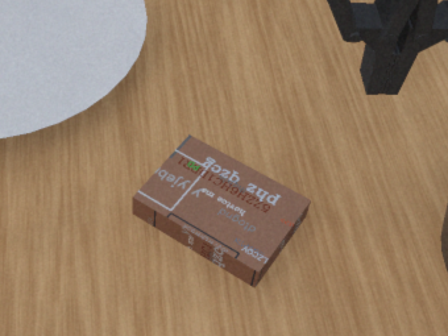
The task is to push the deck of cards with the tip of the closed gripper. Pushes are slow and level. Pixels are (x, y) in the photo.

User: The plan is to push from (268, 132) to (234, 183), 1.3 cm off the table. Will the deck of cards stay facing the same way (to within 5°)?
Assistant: Yes.
